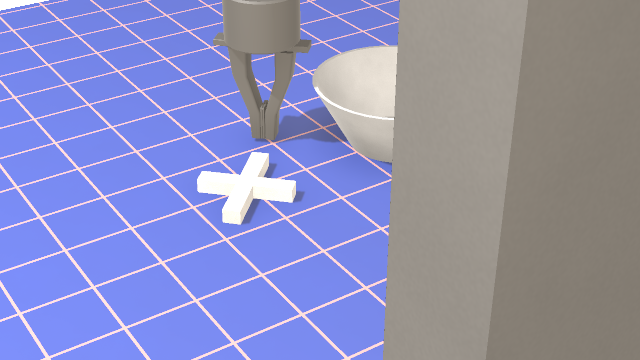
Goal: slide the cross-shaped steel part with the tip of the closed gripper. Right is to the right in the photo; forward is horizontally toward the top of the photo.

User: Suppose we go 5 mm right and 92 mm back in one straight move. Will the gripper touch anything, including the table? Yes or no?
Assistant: Yes
